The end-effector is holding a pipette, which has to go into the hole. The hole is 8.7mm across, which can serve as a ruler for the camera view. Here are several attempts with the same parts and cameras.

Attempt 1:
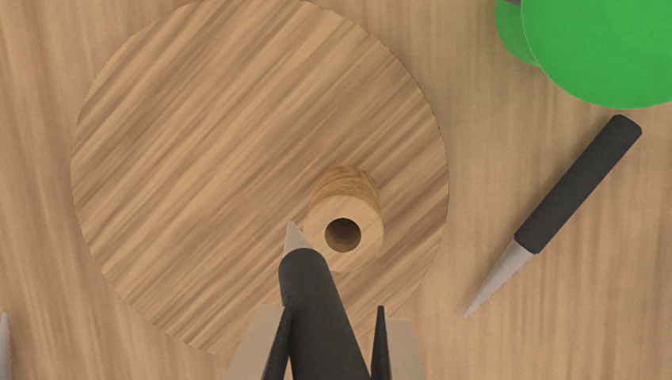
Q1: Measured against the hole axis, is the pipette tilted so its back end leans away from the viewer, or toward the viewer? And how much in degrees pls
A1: 4° toward
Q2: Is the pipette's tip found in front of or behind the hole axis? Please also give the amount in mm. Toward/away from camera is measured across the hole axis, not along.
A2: 0 mm
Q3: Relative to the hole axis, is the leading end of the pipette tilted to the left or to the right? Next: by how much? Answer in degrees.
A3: 11° left

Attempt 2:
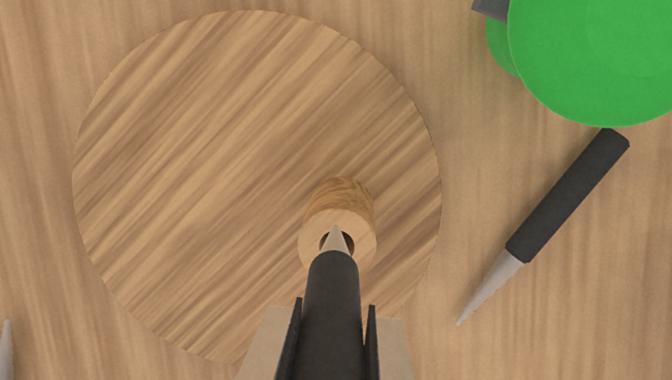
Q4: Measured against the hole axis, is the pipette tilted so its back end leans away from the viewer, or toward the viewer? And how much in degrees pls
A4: 3° toward
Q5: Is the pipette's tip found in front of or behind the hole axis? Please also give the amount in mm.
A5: 6 mm in front
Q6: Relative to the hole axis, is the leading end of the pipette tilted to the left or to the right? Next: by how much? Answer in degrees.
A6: 1° left

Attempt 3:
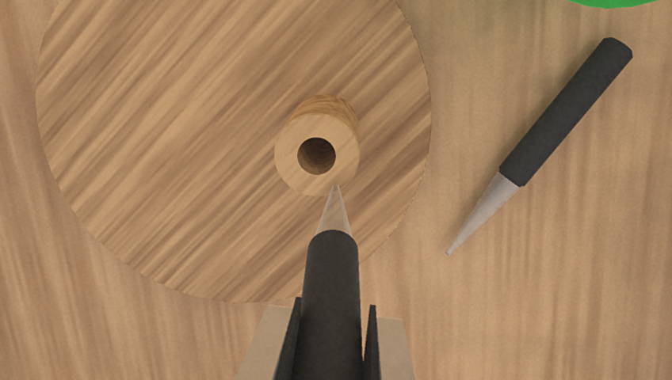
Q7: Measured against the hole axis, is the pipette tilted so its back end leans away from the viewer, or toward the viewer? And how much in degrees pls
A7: 6° away
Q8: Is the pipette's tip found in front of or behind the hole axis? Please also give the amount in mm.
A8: 6 mm behind
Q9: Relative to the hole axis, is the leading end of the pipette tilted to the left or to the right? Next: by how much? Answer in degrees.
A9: 2° left

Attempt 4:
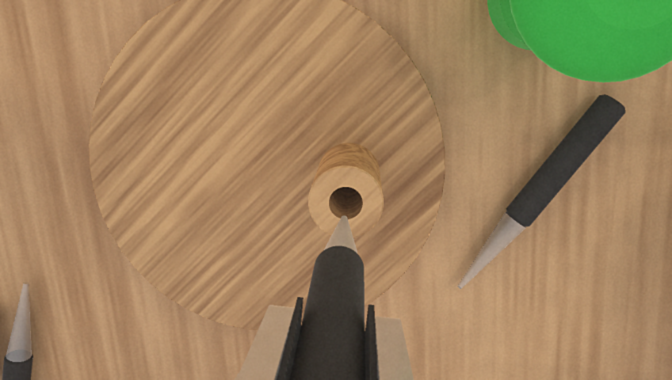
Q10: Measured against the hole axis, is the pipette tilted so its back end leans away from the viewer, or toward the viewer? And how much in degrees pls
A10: 0°
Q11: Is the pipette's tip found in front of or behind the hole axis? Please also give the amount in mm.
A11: 0 mm
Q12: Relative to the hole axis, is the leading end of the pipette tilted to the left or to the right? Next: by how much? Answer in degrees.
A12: 0°

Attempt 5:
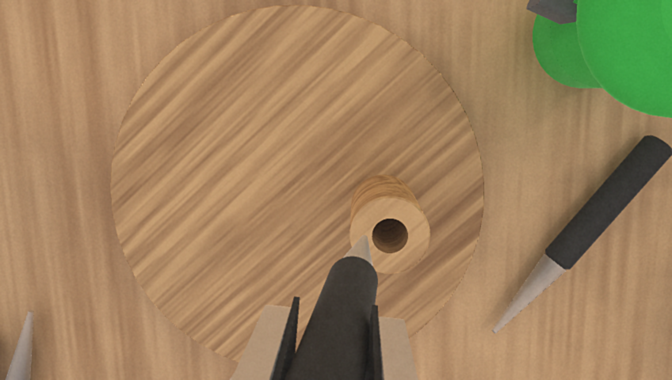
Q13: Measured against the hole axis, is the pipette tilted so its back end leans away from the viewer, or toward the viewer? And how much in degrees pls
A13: 1° toward
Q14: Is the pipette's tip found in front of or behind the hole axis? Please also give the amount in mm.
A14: 1 mm in front
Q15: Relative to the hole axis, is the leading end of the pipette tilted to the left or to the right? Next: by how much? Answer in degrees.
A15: 5° right

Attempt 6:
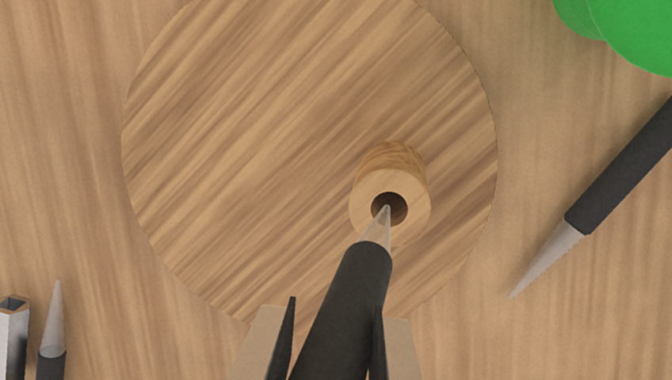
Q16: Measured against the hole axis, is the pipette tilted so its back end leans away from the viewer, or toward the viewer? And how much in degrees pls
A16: 2° away
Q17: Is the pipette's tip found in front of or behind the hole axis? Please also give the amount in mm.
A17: 1 mm in front
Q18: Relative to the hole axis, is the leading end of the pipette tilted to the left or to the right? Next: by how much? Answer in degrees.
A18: 5° right
